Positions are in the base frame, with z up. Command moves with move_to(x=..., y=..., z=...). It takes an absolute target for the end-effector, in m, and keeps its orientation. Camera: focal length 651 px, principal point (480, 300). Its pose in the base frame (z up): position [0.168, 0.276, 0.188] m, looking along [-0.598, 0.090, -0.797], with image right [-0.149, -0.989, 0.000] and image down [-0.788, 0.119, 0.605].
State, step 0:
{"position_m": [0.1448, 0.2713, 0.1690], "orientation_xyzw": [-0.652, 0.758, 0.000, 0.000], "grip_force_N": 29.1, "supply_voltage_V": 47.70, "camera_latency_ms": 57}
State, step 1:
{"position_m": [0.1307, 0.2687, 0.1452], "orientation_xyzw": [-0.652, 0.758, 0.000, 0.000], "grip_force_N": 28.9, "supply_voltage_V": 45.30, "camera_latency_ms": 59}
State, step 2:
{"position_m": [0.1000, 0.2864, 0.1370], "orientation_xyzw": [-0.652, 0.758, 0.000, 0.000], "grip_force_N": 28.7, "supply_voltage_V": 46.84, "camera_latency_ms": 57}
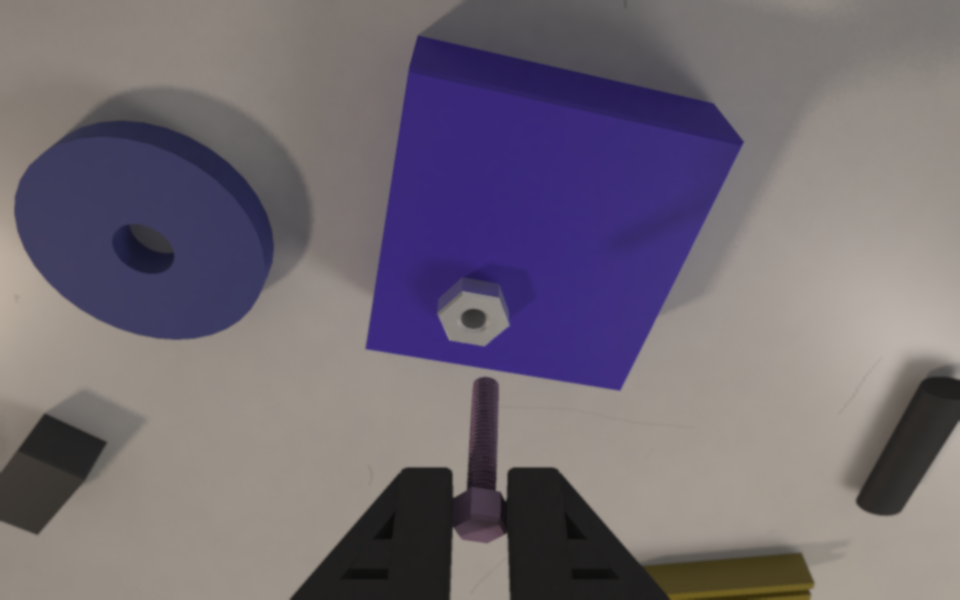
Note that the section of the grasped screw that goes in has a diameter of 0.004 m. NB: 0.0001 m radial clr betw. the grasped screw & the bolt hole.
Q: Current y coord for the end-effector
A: 0.2864 m

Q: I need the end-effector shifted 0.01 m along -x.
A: move_to(x=0.0900, y=0.2864, z=0.1370)

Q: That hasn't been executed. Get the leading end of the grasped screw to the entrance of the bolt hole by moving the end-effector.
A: move_to(x=0.1014, y=0.2881, z=0.1235)

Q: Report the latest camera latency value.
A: 57 ms
